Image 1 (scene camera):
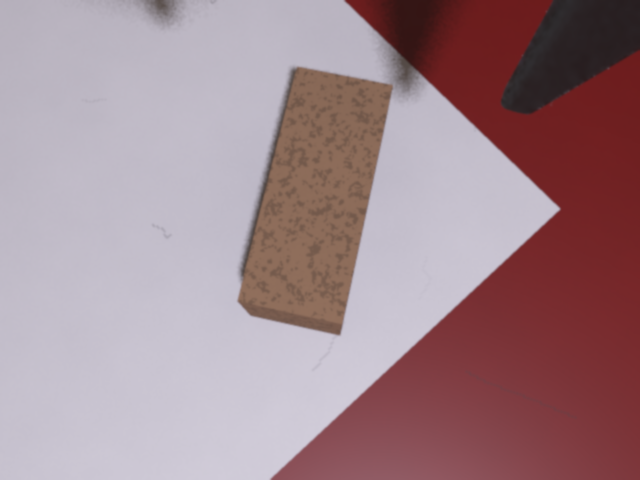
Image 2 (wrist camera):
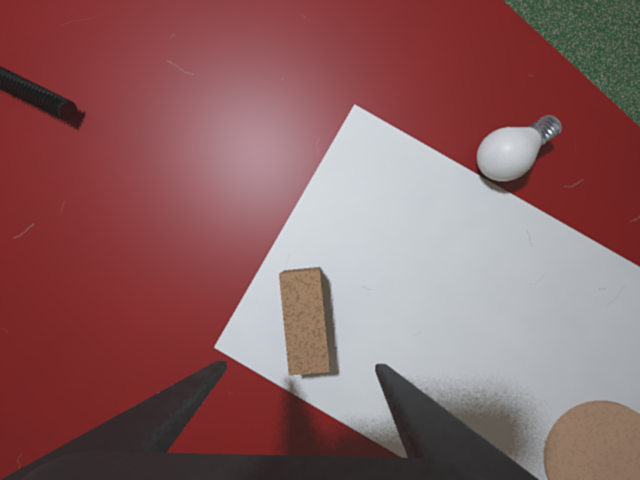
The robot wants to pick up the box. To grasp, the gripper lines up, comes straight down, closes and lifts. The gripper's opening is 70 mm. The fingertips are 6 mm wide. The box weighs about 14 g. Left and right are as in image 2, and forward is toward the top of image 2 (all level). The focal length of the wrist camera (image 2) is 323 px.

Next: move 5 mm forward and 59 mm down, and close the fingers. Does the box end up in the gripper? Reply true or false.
false

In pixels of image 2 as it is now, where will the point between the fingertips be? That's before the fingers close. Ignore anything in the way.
[307, 324]

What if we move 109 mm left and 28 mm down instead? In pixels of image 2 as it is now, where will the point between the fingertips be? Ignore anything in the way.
[111, 346]

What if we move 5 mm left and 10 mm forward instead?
[289, 345]

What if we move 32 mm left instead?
[234, 366]

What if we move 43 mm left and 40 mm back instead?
[210, 451]

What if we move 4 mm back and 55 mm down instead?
[306, 339]

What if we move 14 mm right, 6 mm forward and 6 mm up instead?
[330, 359]

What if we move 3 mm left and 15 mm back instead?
[293, 398]

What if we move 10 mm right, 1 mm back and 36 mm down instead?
[322, 344]
